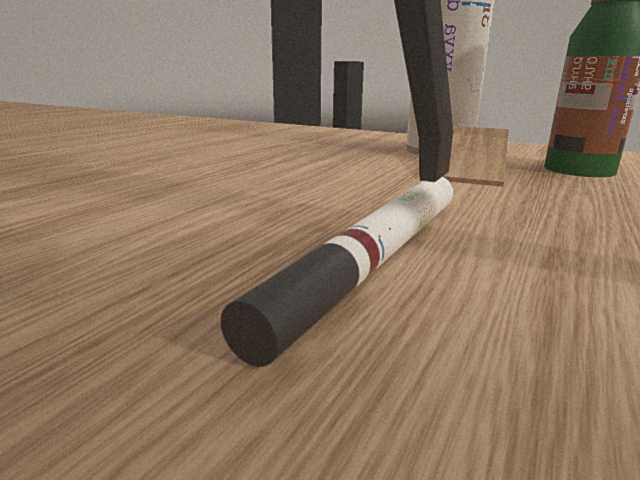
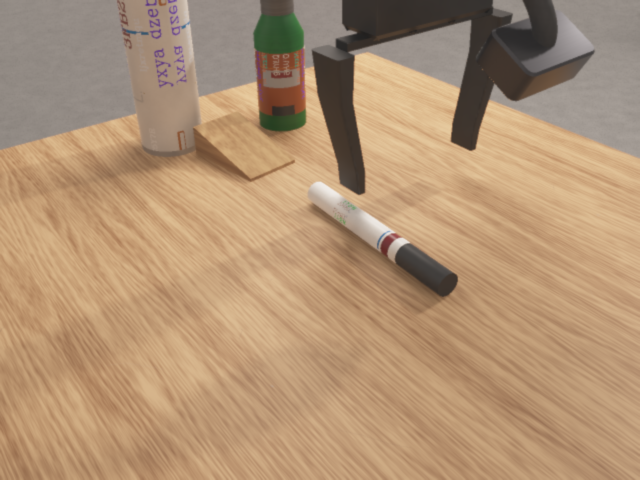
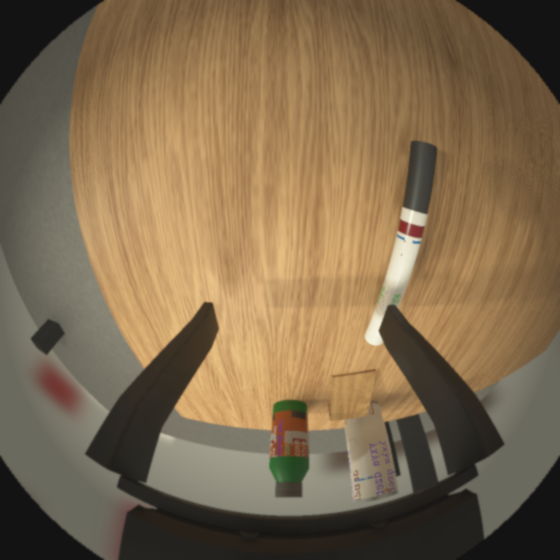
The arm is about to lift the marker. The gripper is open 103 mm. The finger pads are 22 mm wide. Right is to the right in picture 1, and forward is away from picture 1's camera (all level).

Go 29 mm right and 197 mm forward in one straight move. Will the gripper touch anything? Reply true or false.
true
